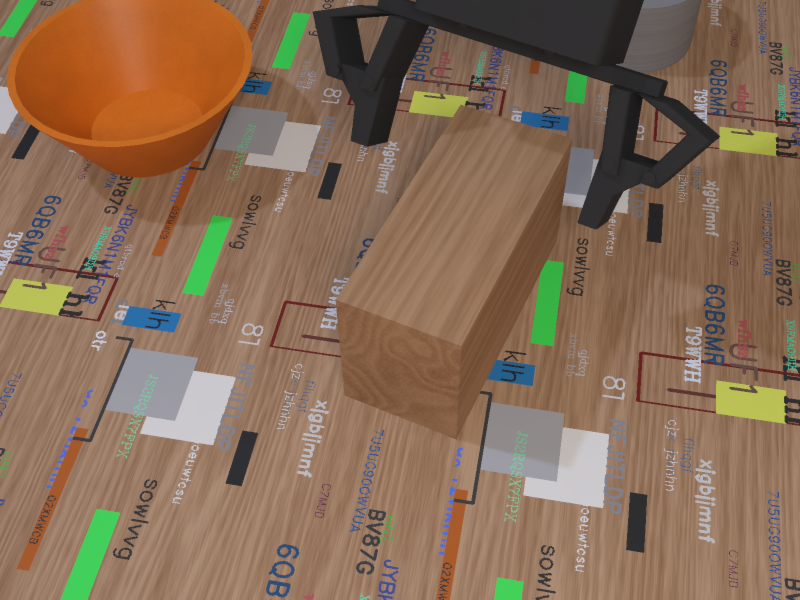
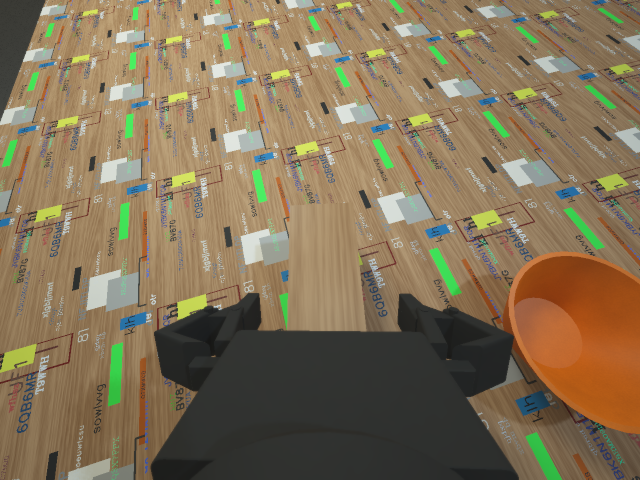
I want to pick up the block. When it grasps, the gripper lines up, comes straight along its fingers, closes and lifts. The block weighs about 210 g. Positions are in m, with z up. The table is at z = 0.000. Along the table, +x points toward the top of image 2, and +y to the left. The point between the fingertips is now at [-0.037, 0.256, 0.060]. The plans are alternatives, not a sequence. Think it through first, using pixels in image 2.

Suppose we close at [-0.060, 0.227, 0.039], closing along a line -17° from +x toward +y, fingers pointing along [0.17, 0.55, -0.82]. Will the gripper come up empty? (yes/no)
Open fingertips: [355, 420] and [382, 283]
Their height above the table: 0.039 m
Way in: clear.
The fingers overlap it by 0.012 m from their tips.
They meet a corner or a slope.
That's too steep for friction to hold.
Answer: yes

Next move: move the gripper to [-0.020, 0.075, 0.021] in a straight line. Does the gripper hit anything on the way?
Path of the gripper's tip: [328, 308] to [551, 291]
Height above the table: 0.060 m to 0.021 m
After 0.019 m, a finger hits the block at [288, 292].
Answer: Yes

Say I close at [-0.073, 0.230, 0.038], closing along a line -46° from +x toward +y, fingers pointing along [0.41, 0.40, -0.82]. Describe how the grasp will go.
Open fingertips: [320, 423] and [409, 318]
Their height above the table: 0.038 m
Way in: clear.
The fingers overlap it by 0.010 m from their tips.
They meet a corner or a slope.
That's too steep for friction to hold.
Answer: It slips out as the fingers close.

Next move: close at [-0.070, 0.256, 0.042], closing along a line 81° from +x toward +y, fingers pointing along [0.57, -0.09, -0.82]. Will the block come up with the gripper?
Open fingertips: [264, 351] and [396, 374]
Their height above the table: 0.042 m
Way in: clear.
The fingers overlap it by 0.021 m from their tips.
Width at the pads: 0.050 m
Once gripped, the pads press on it about 5° from head-on.
Weight: about 210 g
Center of mass: [324, 285]
The pads can hold that.
Answer: Yes.

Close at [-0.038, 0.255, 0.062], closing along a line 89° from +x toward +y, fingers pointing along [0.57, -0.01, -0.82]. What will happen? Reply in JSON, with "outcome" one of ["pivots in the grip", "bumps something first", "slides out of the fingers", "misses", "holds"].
Open fingertips: [259, 309] and [399, 310]
Their height above the table: 0.062 m
Way in: clear.
The fingers overlap it by 0.008 m from their tips.
Width at the pads: 0.048 m
Once gripped, the pads press on it about 5° from head-on.
Weight: about 210 g
Center of mass: [324, 285]
The pads can hold that.
Answer: {"outcome": "holds"}

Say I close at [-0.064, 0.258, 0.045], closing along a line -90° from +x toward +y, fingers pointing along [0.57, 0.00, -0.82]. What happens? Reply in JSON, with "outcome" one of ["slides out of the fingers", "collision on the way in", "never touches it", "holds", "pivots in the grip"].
Open fingertips: [259, 351] and [393, 352]
Their height above the table: 0.045 m
Way in: clear.
The fingers overlap it by 0.020 m from their tips.
Width at the pads: 0.048 m
Once gripped, the pads press on it head-on.
Weight: about 210 g
Center of mass: [324, 285]
The pads can hold that.
Answer: {"outcome": "holds"}
